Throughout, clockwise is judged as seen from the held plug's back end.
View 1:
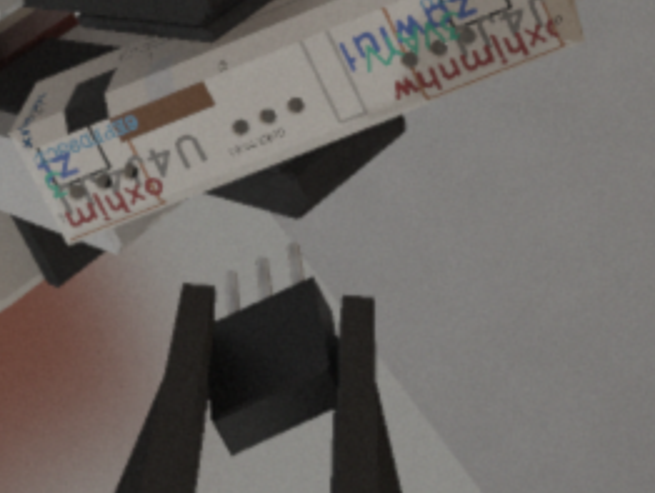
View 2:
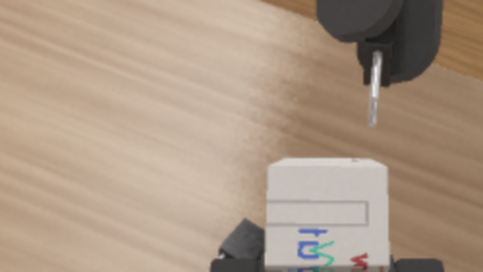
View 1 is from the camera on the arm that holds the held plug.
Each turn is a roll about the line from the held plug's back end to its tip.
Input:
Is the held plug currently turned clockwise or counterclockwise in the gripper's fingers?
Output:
Counterclockwise
